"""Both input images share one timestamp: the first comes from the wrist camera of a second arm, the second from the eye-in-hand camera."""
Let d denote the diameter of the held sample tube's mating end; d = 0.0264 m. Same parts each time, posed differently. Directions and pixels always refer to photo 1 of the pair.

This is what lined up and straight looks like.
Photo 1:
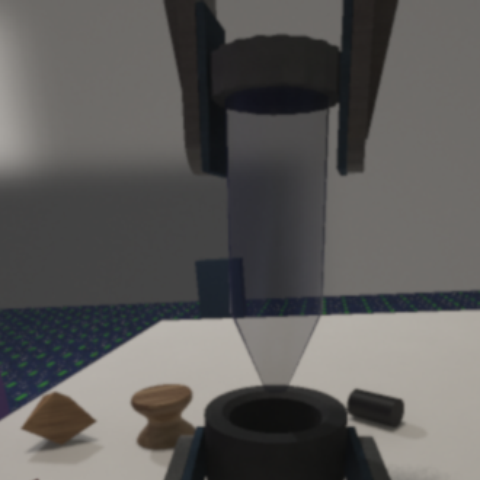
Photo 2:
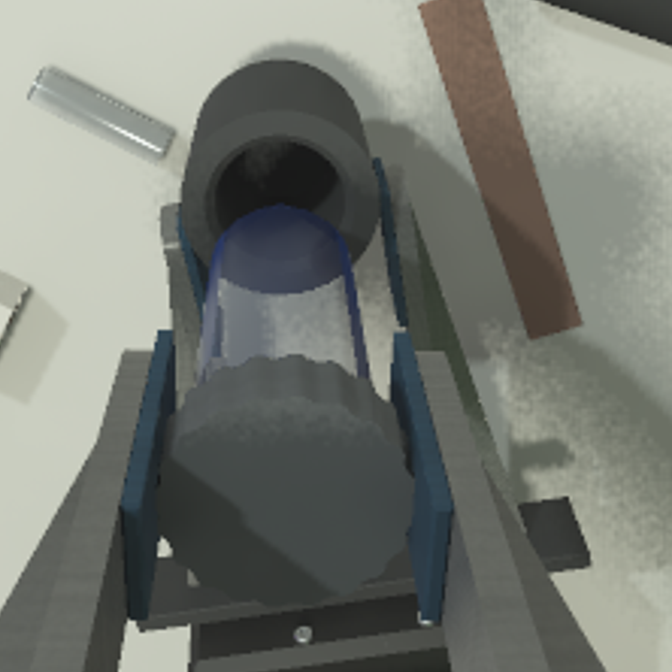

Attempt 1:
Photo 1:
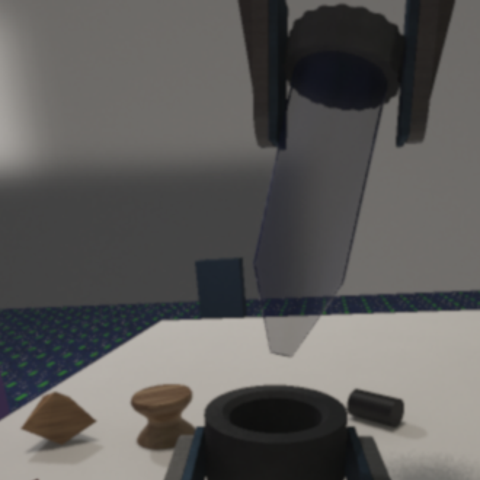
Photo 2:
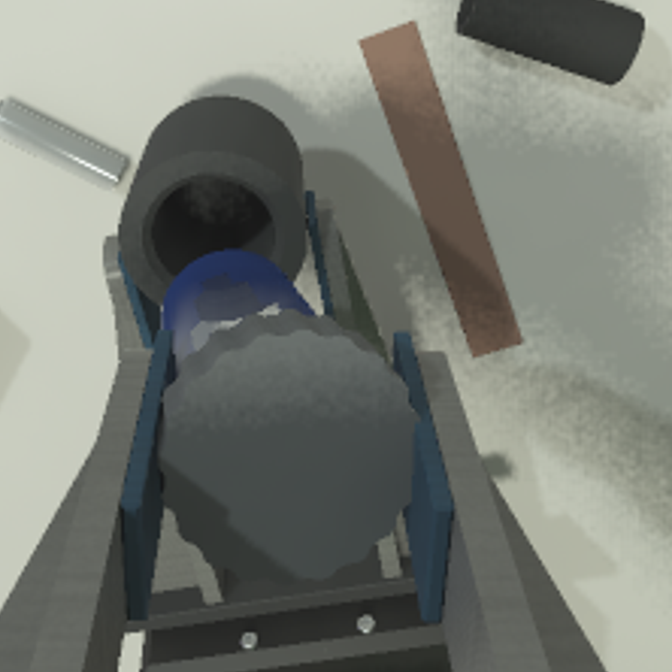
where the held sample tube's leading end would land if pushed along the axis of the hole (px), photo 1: [280, 413]

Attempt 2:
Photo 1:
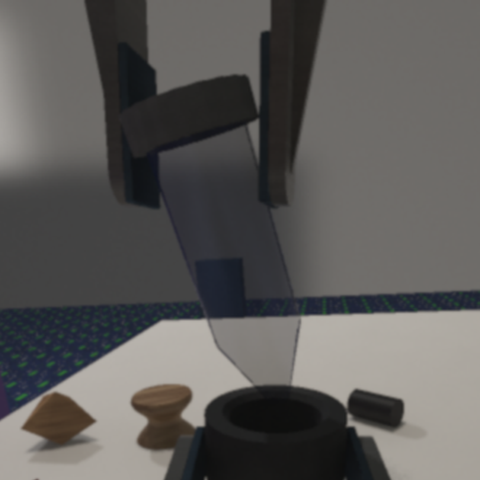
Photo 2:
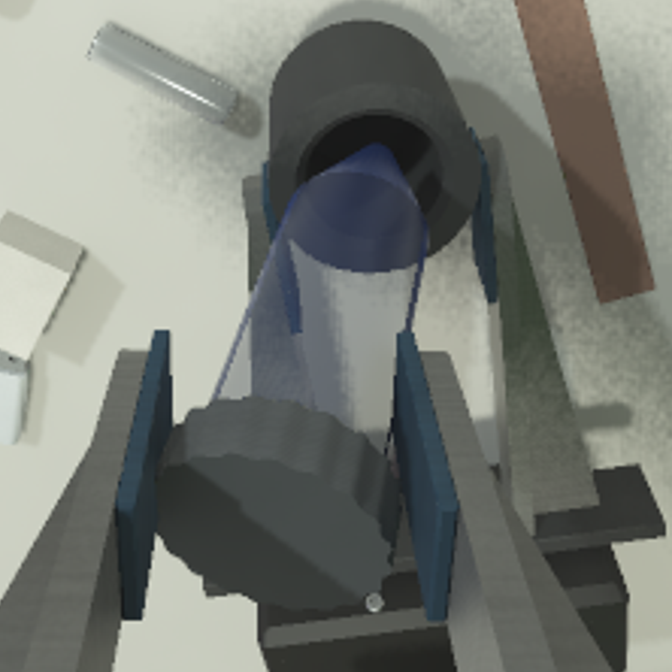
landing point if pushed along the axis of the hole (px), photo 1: [279, 401]

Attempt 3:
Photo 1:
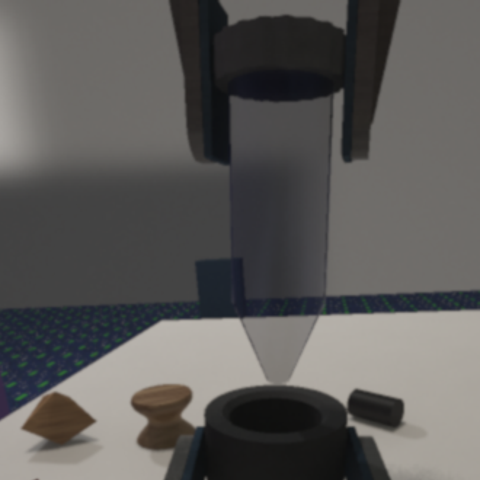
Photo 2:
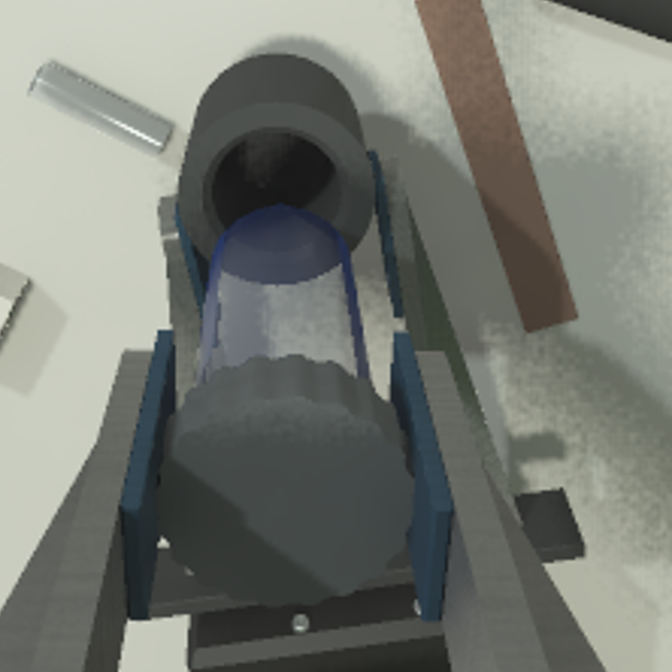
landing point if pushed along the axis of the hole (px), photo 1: [277, 410]

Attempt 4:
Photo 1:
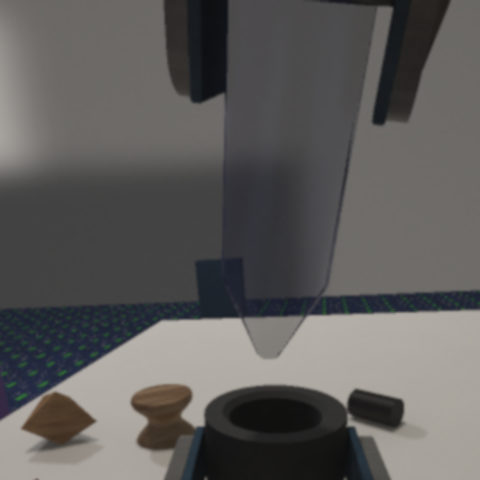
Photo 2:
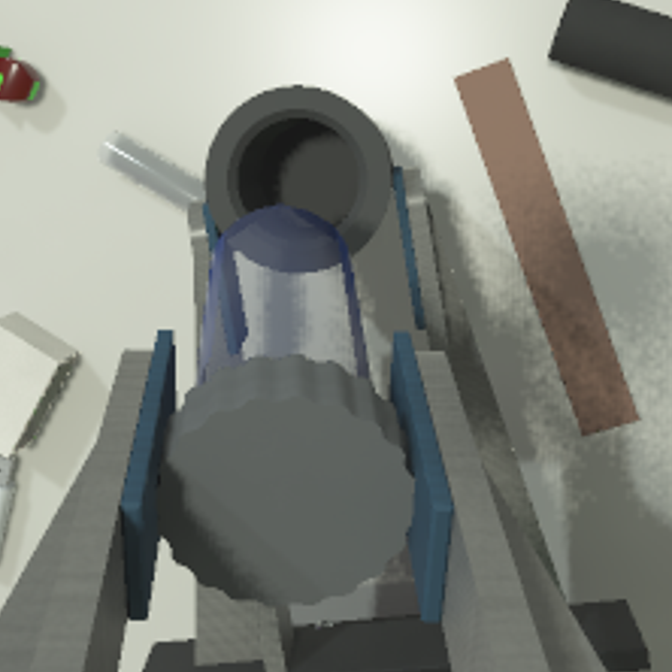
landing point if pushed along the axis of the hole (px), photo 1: [268, 419]

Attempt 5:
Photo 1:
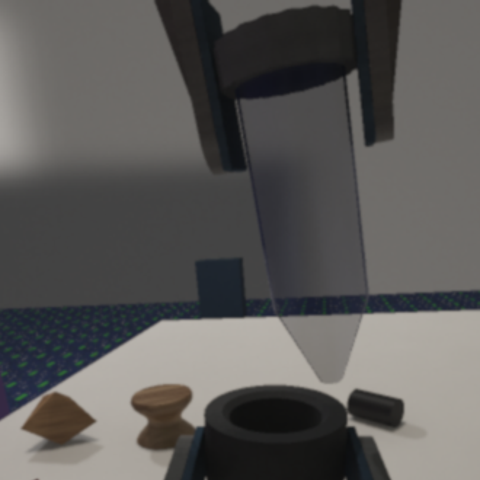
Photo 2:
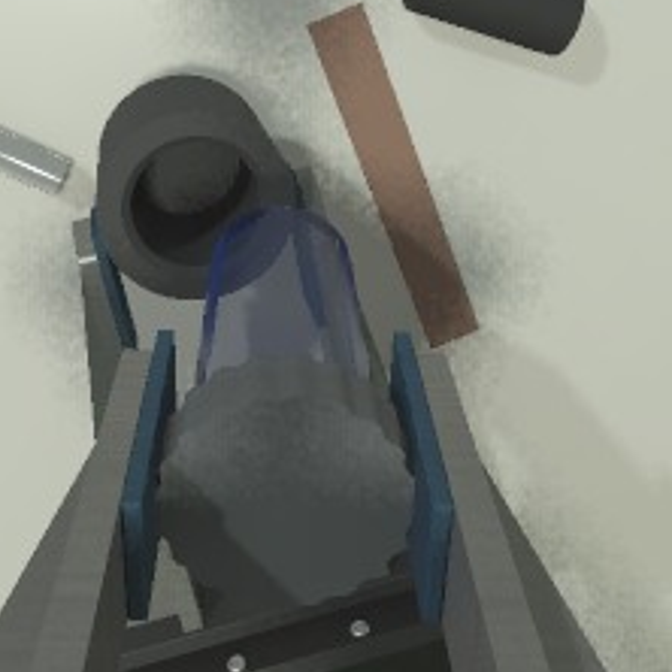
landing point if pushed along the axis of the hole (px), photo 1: [330, 413]
